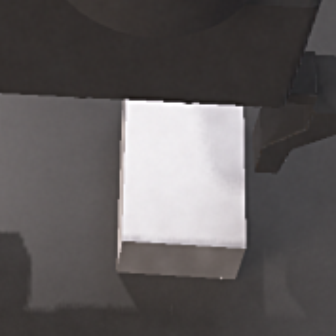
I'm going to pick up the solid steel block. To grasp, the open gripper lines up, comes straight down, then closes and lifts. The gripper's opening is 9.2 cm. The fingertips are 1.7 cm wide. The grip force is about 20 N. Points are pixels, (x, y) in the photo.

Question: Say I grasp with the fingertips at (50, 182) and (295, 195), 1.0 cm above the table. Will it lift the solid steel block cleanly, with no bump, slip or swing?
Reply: Yes.
